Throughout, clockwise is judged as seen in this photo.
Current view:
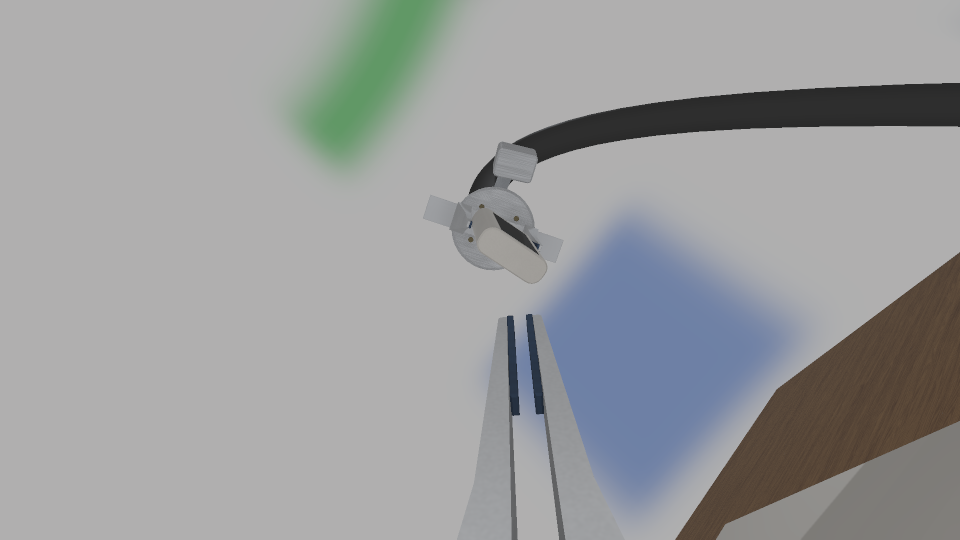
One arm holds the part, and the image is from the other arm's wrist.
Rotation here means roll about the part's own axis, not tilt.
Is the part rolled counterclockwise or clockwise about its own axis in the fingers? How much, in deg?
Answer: clockwise, 16°
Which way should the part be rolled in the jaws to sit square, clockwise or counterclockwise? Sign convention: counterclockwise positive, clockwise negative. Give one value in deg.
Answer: 16
